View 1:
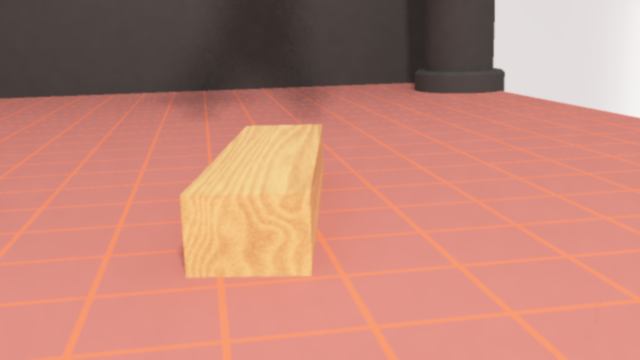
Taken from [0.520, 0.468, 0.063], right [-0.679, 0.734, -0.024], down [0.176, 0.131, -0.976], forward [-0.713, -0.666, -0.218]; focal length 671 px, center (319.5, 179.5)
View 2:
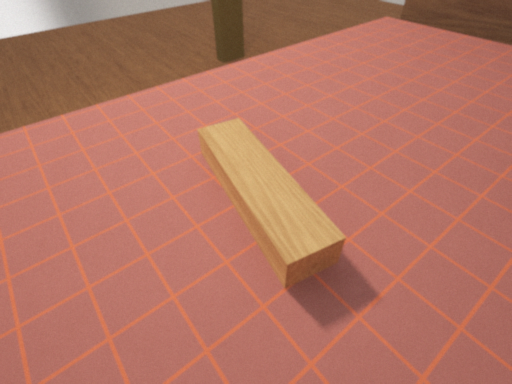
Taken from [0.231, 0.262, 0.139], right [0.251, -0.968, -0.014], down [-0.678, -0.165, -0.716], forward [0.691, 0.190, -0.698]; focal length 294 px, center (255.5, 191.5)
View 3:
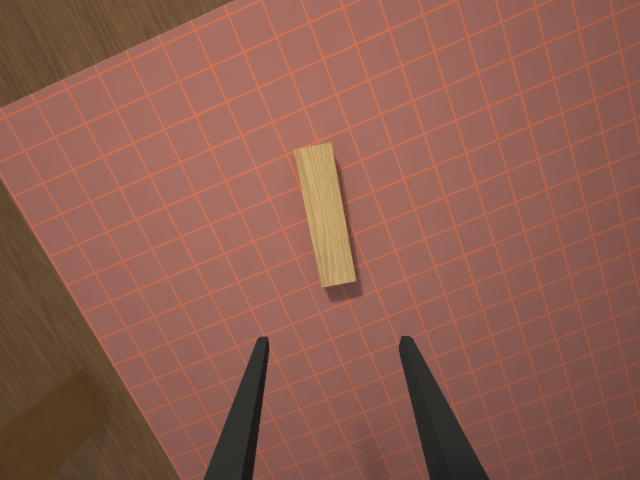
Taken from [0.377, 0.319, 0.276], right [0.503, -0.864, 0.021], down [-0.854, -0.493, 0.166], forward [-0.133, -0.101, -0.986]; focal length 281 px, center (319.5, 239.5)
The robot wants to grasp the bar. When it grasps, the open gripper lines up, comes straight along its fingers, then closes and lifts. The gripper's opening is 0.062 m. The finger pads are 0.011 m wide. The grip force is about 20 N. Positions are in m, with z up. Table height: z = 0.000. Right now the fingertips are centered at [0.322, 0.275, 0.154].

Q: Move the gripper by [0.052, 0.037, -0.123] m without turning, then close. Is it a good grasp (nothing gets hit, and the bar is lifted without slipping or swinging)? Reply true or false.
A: false

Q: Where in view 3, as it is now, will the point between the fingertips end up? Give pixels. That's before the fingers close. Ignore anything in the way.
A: [318, 199]
